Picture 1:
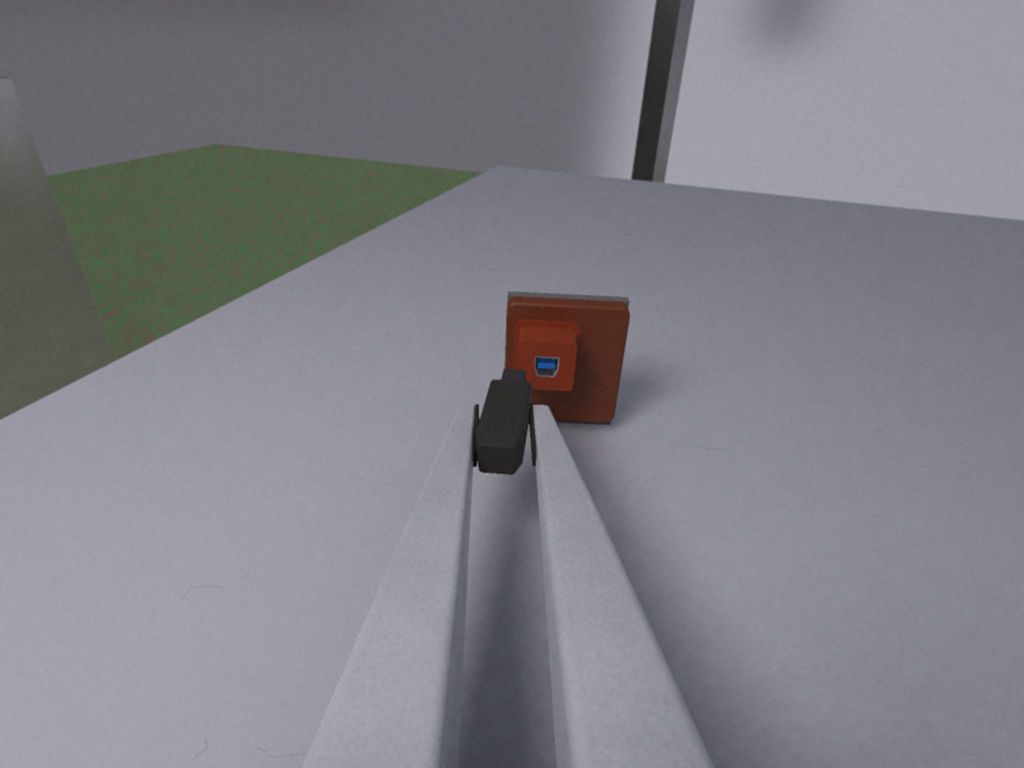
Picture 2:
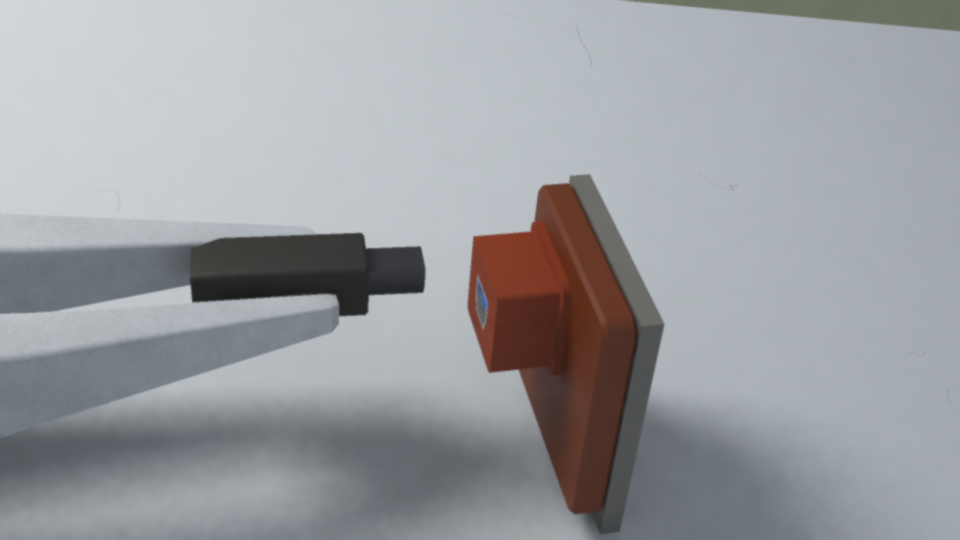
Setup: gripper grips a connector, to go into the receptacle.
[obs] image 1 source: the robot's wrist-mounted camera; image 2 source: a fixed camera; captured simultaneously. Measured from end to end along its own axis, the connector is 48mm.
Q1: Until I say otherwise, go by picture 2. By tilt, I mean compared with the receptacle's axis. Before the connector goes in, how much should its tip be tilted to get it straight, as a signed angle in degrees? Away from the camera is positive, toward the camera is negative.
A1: +3°
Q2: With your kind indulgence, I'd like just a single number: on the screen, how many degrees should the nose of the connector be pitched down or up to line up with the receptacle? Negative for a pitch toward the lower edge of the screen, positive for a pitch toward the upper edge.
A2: +3°
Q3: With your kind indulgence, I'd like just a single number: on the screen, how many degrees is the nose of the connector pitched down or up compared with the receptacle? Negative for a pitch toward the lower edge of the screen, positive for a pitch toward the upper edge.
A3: -3°
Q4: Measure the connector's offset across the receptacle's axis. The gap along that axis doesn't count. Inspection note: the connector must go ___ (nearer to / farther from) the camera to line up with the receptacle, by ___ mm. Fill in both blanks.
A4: Nearer to, 8.4 mm
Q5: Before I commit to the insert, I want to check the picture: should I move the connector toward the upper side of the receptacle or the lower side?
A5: Move it toward the lower side in the picture.
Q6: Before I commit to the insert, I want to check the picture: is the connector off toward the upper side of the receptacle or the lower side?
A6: It's off toward the upper side in the picture.
